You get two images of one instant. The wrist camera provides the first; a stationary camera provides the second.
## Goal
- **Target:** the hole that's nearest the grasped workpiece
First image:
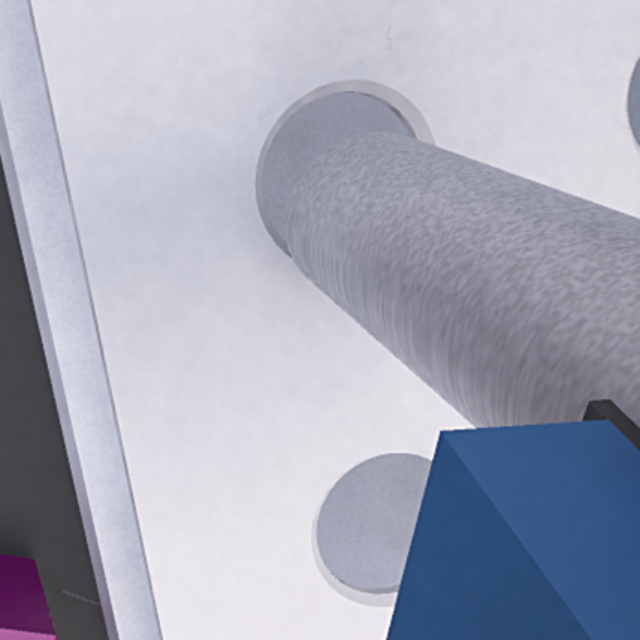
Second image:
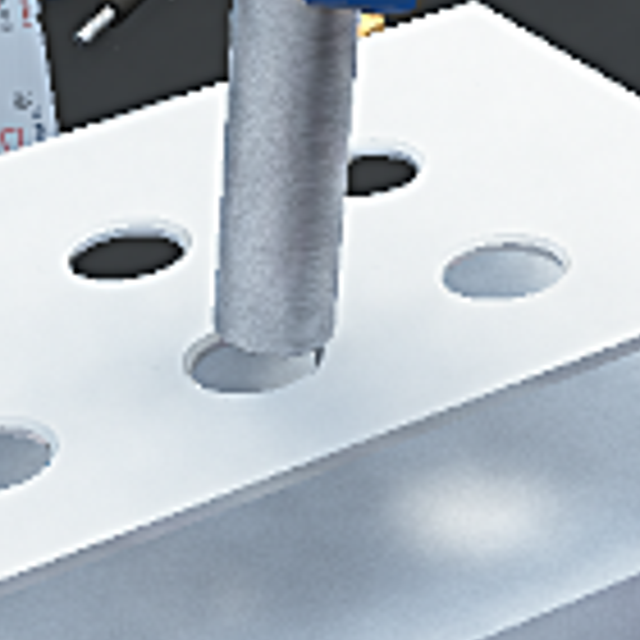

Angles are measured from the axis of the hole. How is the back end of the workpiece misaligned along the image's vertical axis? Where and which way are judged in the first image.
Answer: Tilted down

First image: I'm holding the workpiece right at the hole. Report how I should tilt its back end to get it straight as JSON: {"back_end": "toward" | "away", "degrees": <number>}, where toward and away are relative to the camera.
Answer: {"back_end": "away", "degrees": 2}

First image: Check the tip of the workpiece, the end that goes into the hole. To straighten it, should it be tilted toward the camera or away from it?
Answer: Toward the camera

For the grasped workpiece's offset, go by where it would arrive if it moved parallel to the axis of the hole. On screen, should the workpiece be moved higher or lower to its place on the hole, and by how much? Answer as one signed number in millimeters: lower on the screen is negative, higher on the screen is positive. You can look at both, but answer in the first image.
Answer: +4 mm

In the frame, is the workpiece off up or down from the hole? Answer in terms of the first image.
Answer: down

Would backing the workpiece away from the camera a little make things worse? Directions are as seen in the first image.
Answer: Yes

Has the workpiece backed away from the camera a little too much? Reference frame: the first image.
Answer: Yes

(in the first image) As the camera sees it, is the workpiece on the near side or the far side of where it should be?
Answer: the far side
